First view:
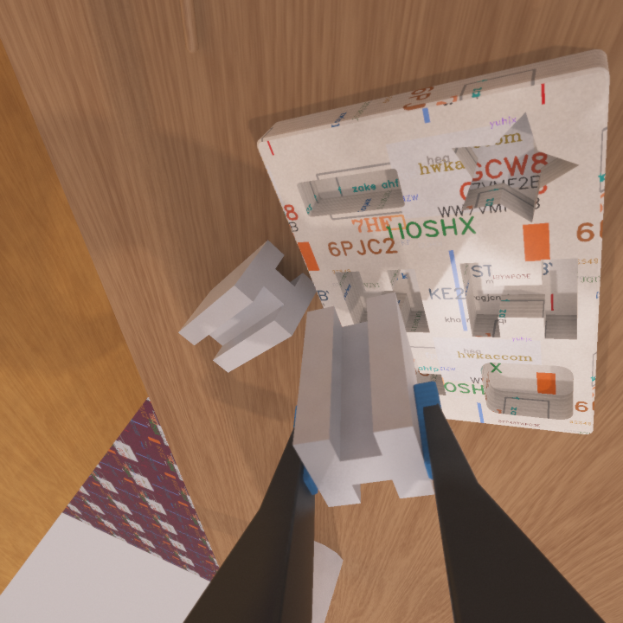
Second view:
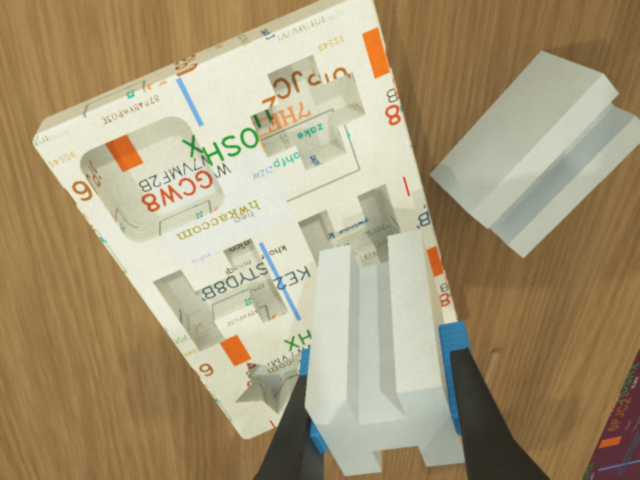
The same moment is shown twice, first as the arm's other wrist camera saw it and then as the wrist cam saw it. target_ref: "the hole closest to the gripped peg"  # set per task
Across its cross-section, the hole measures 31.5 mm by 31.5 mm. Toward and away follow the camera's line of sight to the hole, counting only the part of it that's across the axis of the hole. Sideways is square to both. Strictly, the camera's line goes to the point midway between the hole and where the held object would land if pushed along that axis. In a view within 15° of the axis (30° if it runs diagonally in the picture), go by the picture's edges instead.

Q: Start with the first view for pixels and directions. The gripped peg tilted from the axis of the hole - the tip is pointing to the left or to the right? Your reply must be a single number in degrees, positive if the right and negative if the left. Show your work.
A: Tip at (361, 335)
50 mm back along its center line: (365, 454)
If it were straight, that would be at (311, 456)
The difference has a component of 49.1 px to the right
At about 3.57 px/mm, that's 49.1 / 3.57 = 13.8 mm
Its back end leans asin(13.8 / 50) = 16° that way, so its tip points to the left
Answer: -16
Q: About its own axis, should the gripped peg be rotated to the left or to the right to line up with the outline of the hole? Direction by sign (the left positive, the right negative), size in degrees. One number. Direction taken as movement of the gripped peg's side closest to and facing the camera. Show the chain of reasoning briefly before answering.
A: Across its tip, its midline runs from (320, 343) to (404, 326)
Matched to the hole, that would run from (320, 343) to (404, 326)
So it's rolled about 0°
Answer: 0
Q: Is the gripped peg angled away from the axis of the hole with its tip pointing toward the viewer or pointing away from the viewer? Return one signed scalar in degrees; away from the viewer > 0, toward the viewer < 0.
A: 11
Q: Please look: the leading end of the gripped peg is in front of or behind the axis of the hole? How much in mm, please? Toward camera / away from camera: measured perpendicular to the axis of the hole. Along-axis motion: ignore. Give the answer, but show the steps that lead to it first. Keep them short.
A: The first view: tip at (361, 335), hole at (382, 302)
The second view: tip at (382, 277), hole at (355, 239)
Let g be the gap along the axis, d the offset away from the first view's camera, and s the offset to the right in the first view
s ≈ -2.6 mm
In the first view it looks 13.5 mm out along the axis: 0.71 g + 0.71 d + 0.01 s = 13.5
In the second view it looks 14.5 mm out along the axis: 0.59 g - 0.63 d - 0.51 s = 14.5
Solving: g = 20.6 mm, d = -1.6 mm
Answer: 1.6 mm in front
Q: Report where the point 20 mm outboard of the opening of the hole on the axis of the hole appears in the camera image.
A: (368, 339)
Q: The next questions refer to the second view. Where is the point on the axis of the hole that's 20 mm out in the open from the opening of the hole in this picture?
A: (374, 271)
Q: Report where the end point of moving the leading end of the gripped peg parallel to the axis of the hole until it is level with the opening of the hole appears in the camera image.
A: (361, 243)
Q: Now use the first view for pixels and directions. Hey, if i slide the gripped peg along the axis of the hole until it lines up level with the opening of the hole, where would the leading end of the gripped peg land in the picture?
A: (377, 297)
